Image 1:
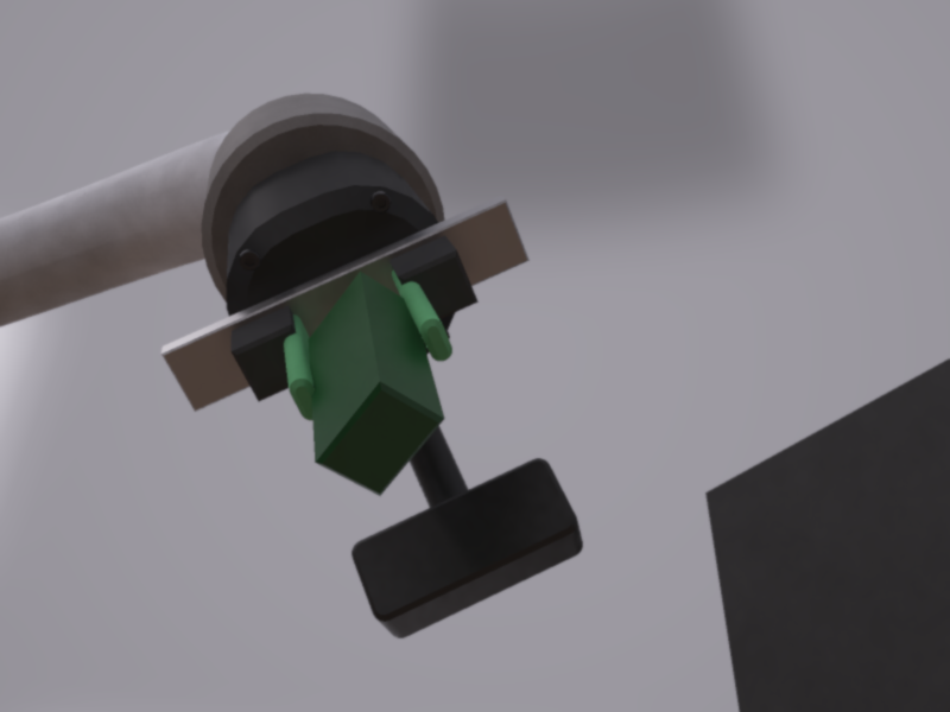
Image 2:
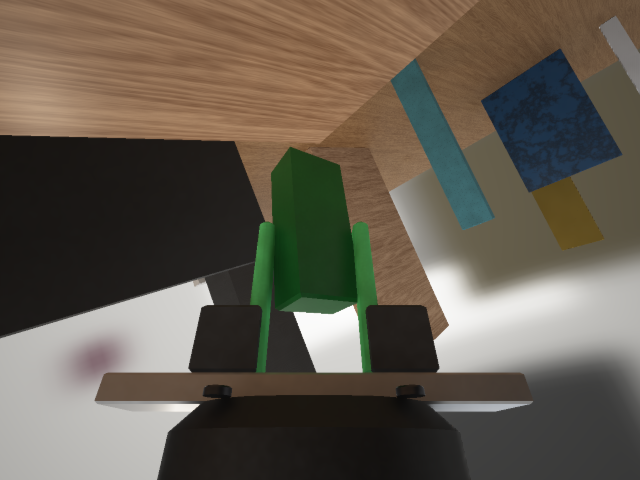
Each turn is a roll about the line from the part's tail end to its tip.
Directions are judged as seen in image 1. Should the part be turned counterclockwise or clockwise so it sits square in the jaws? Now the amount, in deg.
32 deg clockwise

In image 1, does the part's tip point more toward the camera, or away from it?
Toward

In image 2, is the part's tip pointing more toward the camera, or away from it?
Away

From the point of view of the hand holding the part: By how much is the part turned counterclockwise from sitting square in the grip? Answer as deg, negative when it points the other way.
-32
